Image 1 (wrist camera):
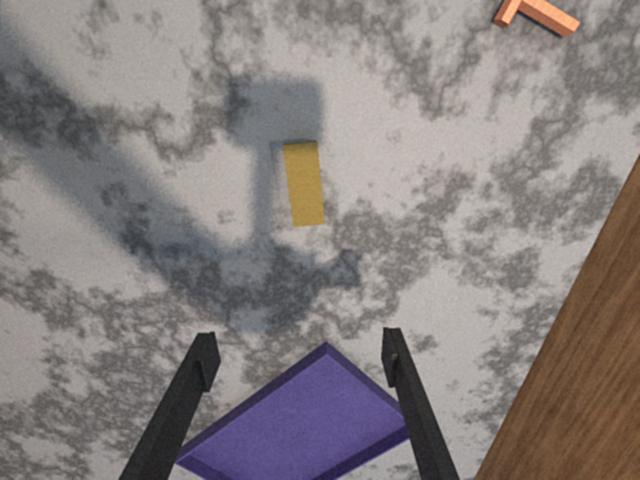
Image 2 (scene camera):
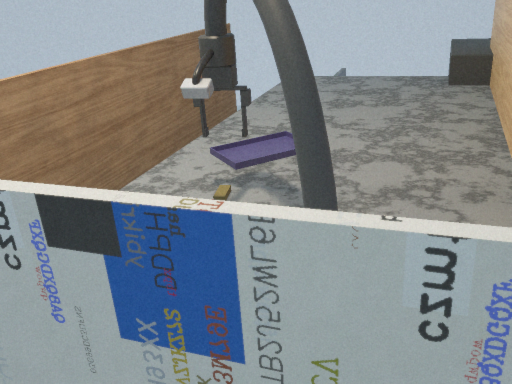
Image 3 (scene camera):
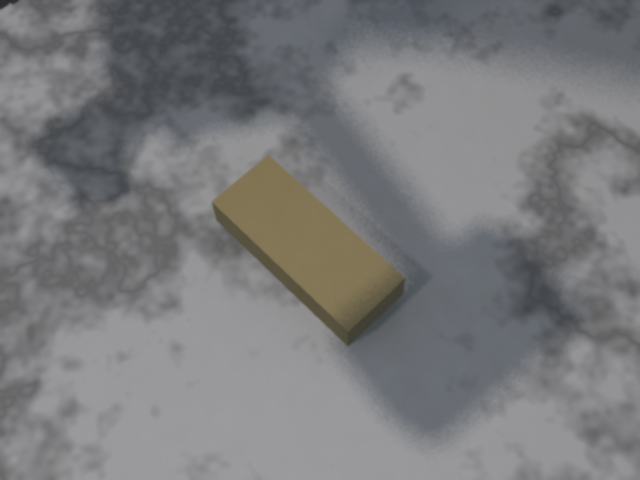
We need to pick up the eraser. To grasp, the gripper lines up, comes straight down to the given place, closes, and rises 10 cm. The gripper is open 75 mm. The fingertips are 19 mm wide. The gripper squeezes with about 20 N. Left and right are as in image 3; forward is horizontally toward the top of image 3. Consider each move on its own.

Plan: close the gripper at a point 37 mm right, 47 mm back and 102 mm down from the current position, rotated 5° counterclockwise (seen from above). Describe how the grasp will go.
It's held firmly, and lifts cleanly.

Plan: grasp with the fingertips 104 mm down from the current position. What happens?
The fingers miss it, and close on air.

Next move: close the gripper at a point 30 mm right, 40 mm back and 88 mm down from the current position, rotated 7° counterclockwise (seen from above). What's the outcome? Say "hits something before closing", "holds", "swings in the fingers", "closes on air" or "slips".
closes on air

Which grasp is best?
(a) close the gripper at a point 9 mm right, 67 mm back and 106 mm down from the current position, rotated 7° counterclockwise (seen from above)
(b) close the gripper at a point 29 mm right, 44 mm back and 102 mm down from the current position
(b)

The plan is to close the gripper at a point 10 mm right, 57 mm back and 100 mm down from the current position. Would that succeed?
No.

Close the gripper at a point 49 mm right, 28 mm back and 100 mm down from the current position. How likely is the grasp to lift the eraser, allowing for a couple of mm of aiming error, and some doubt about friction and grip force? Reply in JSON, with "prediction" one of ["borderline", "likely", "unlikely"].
{"prediction": "borderline"}

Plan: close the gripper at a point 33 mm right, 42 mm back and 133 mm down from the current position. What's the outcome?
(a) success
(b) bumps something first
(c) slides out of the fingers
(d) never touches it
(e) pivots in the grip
b
